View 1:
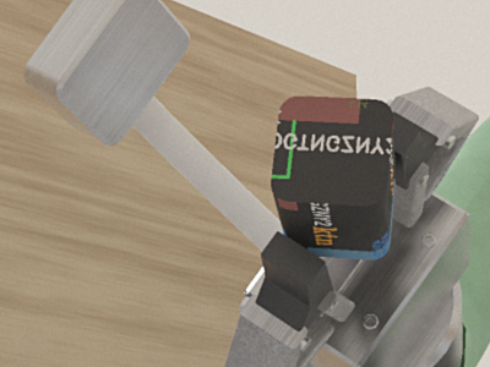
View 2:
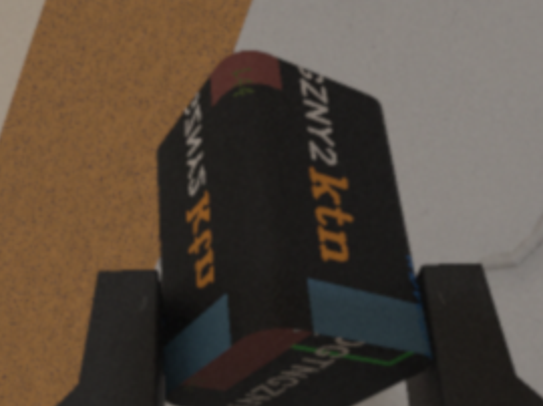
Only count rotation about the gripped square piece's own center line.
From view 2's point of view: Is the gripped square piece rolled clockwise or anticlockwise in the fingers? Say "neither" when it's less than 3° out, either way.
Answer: Clockwise
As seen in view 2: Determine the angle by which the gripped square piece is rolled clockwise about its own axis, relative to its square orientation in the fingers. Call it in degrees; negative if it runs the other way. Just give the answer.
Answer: 30
